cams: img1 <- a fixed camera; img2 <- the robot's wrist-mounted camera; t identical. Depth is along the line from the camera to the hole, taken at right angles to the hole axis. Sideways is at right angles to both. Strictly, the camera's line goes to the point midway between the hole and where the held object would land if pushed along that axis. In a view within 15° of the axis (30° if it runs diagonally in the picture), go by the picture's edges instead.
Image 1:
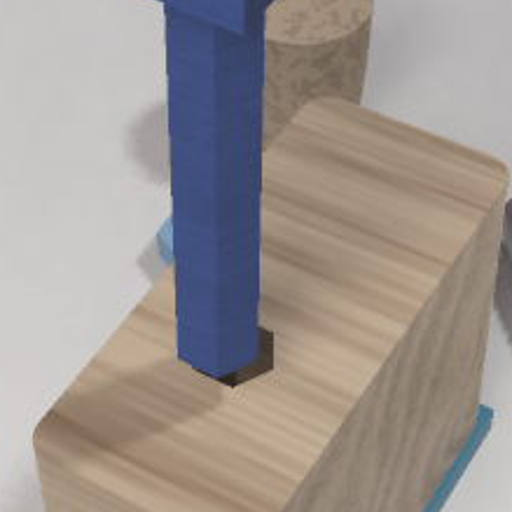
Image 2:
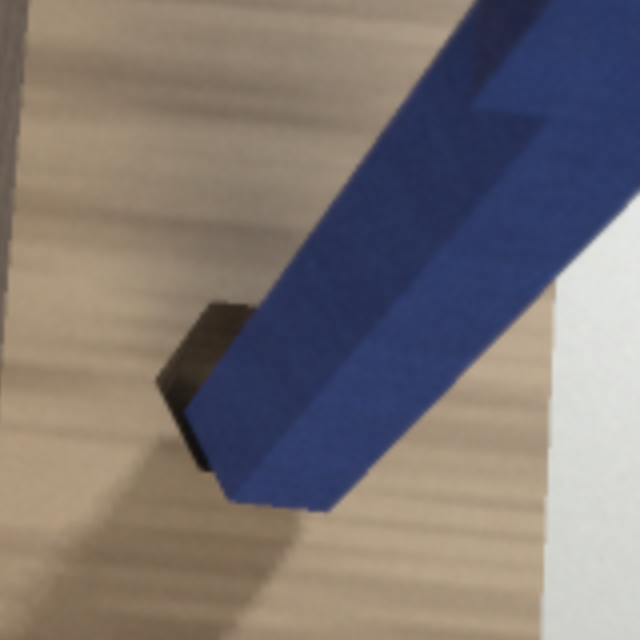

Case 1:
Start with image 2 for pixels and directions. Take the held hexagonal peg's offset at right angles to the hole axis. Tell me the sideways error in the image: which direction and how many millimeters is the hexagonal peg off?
Right, 2.3 mm
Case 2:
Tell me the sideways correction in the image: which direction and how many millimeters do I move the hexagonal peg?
Left, 2.3 mm
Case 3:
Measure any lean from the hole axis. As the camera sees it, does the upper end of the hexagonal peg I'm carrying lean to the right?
Yes
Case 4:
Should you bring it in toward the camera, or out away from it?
Out away from it
